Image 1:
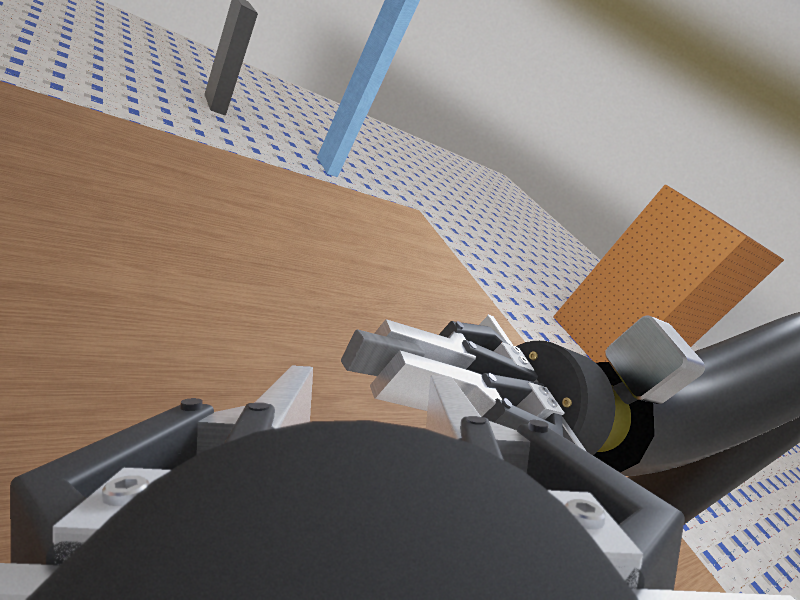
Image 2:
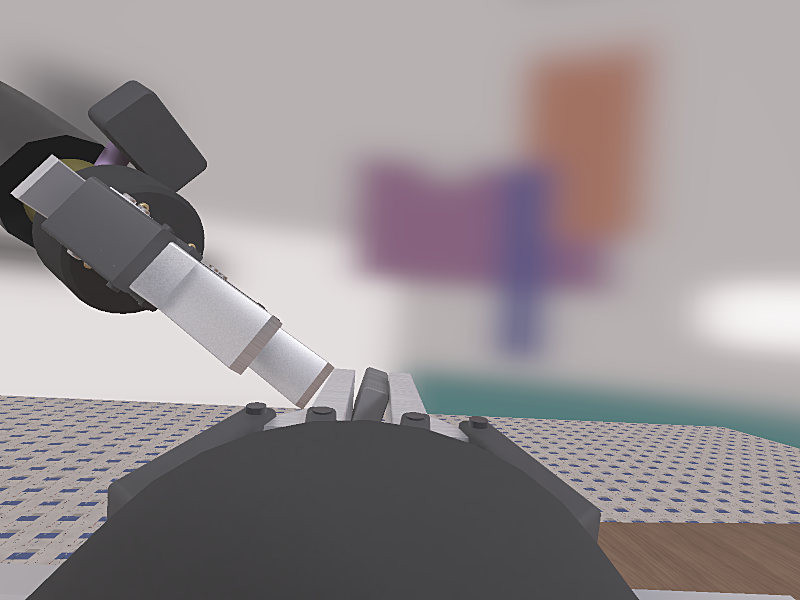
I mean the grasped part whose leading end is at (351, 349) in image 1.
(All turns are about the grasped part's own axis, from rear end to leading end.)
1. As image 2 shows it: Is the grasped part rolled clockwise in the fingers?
Yes
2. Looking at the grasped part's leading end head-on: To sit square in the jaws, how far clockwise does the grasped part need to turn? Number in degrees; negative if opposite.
15
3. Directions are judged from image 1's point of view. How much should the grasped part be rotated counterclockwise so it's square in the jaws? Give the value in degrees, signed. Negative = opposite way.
-15
